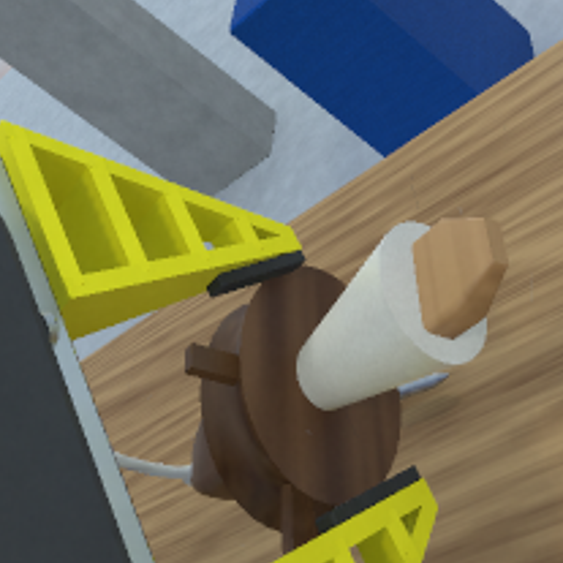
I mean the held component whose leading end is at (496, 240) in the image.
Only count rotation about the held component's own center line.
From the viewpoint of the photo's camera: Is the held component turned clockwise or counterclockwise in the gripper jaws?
Clockwise
